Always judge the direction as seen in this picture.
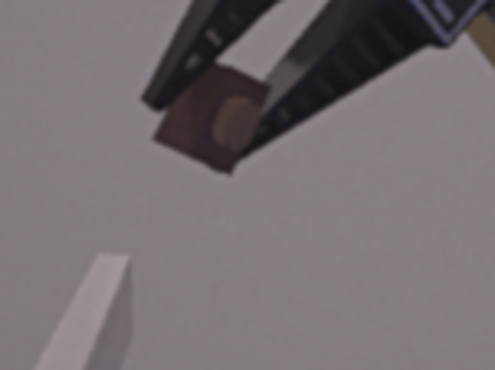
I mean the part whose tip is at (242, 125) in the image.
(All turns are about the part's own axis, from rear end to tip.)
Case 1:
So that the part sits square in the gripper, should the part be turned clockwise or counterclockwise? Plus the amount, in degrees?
clockwise, 19°
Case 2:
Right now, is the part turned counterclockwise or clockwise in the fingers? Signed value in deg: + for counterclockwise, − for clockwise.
19
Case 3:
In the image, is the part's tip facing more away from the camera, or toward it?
toward
